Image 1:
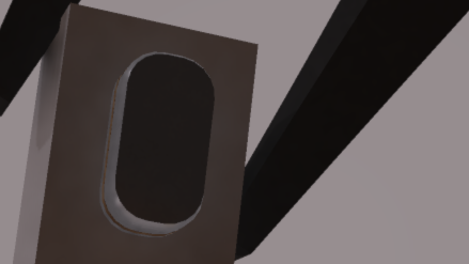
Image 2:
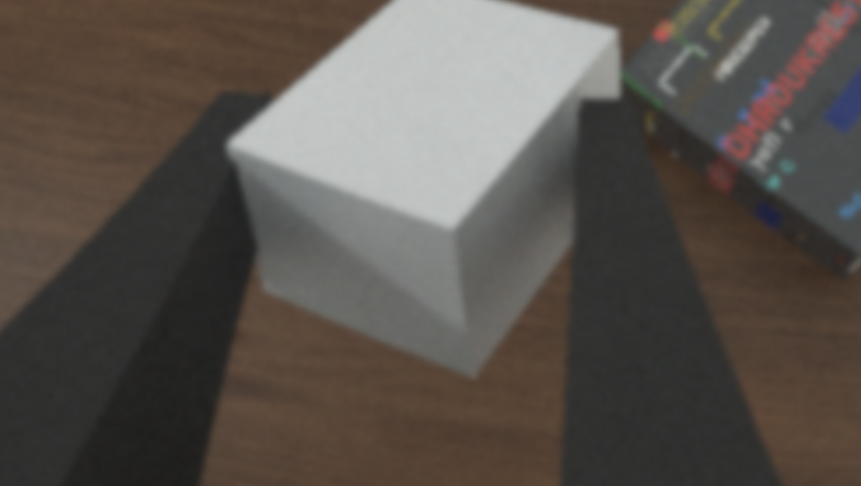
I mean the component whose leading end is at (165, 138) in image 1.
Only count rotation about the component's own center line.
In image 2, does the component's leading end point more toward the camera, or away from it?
Away

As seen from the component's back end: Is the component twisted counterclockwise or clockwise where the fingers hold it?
Clockwise

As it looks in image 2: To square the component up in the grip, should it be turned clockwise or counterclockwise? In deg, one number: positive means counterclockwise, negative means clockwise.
24

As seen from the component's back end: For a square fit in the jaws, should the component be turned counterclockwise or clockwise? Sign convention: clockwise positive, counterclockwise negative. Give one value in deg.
-24
